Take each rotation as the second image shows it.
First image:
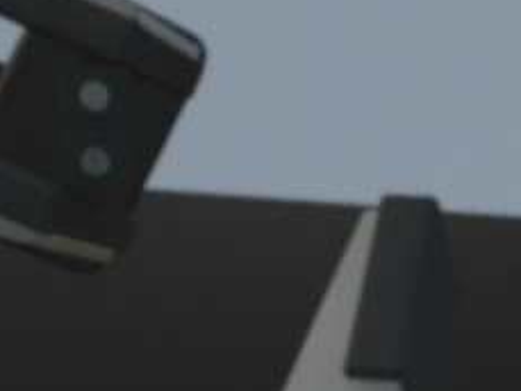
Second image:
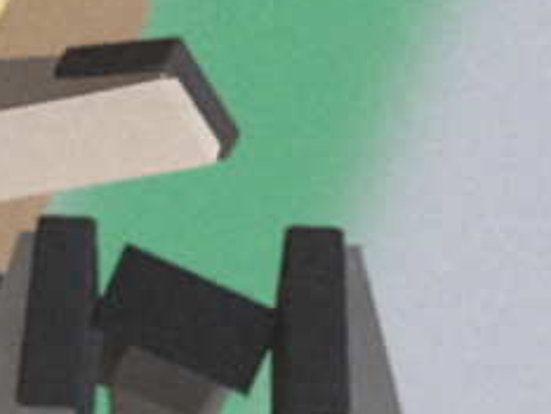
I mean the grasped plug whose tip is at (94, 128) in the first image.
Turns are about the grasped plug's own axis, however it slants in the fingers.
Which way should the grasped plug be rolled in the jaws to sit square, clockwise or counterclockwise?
counterclockwise
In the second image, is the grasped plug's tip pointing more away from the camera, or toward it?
away
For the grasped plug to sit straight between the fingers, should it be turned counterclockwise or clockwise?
counterclockwise
